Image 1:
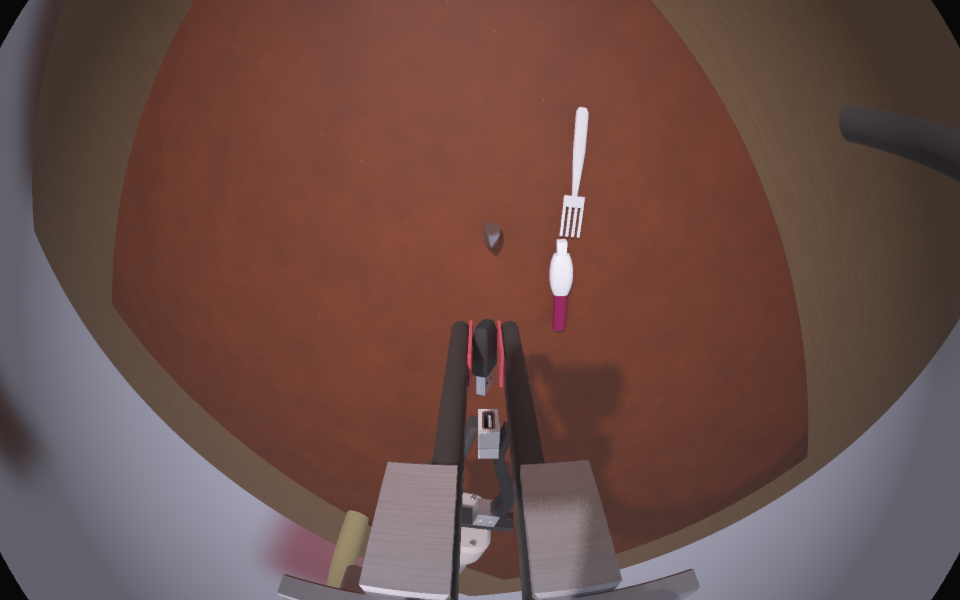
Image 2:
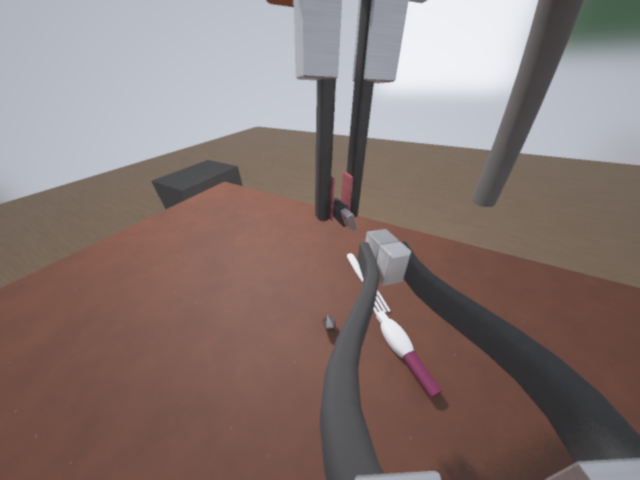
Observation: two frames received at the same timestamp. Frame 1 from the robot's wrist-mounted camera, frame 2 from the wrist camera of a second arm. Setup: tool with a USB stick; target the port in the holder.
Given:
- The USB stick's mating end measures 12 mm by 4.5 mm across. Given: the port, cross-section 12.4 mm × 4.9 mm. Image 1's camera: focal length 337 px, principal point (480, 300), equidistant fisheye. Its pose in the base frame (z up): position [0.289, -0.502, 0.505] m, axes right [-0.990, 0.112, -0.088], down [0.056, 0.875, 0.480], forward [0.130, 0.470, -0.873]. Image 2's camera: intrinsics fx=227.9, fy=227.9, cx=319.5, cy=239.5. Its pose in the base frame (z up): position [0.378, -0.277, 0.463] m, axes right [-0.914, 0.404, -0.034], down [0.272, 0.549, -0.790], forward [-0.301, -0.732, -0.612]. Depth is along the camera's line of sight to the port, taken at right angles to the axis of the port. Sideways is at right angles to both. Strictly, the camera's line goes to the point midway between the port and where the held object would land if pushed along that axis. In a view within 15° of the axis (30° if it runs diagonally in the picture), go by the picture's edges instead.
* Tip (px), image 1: (484, 388)
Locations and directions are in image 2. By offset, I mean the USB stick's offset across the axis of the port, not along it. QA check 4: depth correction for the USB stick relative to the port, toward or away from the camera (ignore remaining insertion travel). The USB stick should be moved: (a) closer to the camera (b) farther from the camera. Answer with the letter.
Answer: b
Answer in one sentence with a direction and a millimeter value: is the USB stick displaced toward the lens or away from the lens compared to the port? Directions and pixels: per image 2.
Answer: It is displaced 3.0 mm toward the lens.
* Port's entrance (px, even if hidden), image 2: (373, 244)
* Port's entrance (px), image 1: (488, 420)
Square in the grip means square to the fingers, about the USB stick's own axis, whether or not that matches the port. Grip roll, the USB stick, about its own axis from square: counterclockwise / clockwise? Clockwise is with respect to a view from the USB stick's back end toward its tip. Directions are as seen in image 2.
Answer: Clockwise
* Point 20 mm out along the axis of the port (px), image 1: (489, 393)
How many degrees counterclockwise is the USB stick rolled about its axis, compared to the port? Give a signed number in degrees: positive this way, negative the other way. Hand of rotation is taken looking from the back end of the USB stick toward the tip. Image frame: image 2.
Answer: -21.9
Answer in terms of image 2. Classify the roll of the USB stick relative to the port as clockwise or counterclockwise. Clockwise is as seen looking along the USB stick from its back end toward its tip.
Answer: Clockwise
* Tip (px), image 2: (352, 222)
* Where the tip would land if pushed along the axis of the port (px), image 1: (484, 422)
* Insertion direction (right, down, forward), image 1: [0.00, 0.91, 0.41]
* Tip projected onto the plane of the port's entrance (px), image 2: (370, 242)
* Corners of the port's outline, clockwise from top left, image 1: (483, 412), (492, 412), (493, 427), (484, 427)
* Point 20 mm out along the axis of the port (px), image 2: (358, 228)
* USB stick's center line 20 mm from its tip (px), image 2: (340, 212)
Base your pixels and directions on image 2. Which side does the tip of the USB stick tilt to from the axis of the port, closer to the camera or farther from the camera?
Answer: Closer
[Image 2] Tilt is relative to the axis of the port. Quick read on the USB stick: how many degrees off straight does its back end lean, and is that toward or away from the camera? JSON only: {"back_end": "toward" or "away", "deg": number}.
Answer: {"back_end": "away", "deg": 3.1}
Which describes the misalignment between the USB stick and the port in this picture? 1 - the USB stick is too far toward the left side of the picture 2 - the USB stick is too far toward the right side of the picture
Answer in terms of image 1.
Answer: 1
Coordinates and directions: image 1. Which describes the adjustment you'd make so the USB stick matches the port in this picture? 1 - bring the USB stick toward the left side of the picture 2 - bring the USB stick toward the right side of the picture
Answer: 2
